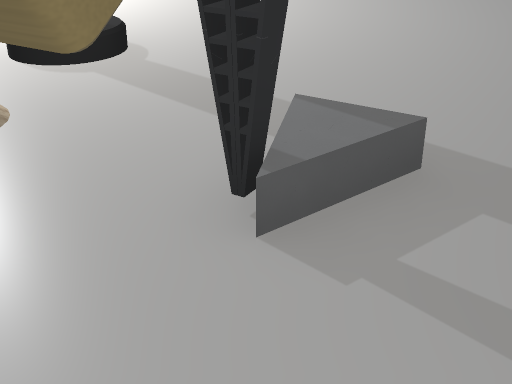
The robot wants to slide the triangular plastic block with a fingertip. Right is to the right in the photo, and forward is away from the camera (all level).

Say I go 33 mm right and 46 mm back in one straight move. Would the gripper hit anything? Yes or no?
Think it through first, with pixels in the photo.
Path of the gripper's tip: (245, 190) to (337, 248)
Height above the table: 6 mm to 6 mm
After 3 mm, a finger hits the triangular plastic block at (269, 147).
Answer: Yes
